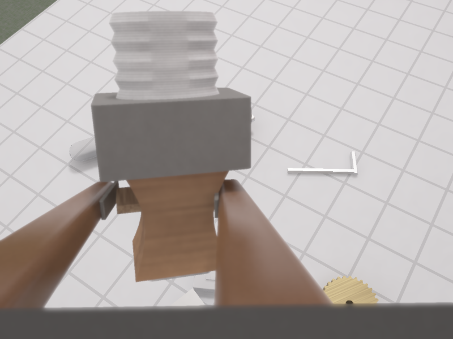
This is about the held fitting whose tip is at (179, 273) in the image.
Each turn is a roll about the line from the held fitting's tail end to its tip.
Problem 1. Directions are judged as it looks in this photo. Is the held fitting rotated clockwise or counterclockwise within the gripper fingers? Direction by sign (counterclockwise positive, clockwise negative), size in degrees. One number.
14
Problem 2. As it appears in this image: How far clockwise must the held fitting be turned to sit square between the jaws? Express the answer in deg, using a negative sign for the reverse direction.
14
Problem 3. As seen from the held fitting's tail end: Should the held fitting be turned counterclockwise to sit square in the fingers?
No
